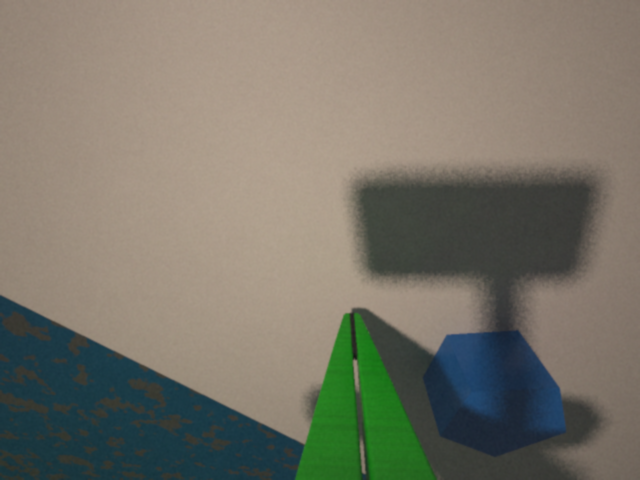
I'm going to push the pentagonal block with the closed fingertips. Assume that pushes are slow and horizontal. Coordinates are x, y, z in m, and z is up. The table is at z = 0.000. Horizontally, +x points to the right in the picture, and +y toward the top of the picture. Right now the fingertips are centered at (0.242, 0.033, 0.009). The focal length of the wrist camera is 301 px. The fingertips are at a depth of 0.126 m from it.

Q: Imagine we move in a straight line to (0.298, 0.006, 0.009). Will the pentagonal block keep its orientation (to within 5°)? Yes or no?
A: No

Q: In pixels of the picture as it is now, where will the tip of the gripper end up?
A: (471, 363)

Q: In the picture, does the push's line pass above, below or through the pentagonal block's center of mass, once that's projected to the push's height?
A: Above it

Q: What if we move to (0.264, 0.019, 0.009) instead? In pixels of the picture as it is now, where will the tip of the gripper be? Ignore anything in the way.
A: (399, 341)

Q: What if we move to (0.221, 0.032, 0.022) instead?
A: (297, 340)

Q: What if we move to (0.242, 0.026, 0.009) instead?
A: (350, 328)

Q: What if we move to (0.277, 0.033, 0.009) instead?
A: (435, 318)

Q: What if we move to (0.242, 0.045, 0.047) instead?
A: (361, 380)
